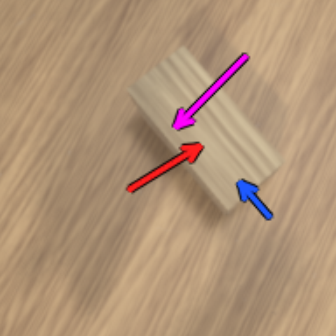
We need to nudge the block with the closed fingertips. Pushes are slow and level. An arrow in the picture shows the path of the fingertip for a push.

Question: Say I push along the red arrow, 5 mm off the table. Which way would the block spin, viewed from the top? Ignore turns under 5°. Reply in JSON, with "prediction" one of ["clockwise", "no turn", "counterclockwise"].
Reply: {"prediction": "no turn"}
